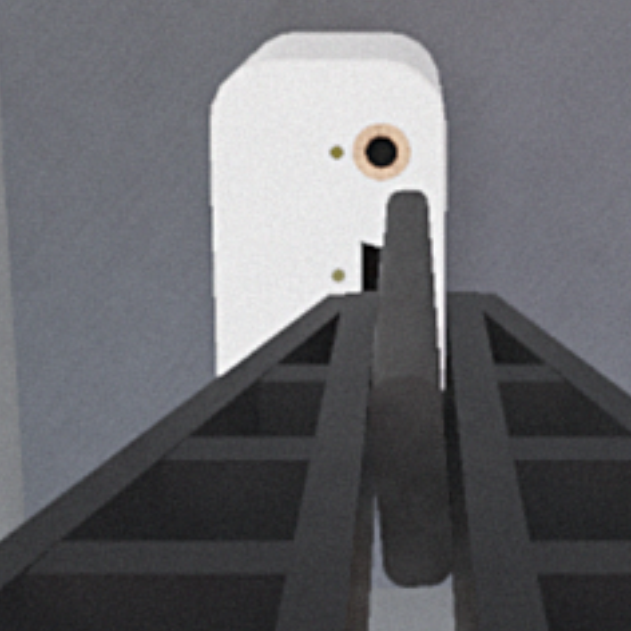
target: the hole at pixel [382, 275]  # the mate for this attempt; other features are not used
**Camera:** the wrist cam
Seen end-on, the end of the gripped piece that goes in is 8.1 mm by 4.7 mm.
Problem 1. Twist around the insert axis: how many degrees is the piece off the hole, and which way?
5°, counterclockwise
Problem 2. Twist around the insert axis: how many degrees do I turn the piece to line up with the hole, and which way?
5°, clockwise
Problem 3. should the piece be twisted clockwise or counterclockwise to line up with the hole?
clockwise
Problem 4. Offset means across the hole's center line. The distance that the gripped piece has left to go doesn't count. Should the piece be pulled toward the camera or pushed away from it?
pushed
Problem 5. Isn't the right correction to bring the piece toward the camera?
No
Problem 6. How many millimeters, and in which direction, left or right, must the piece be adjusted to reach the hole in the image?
3.4 mm, left
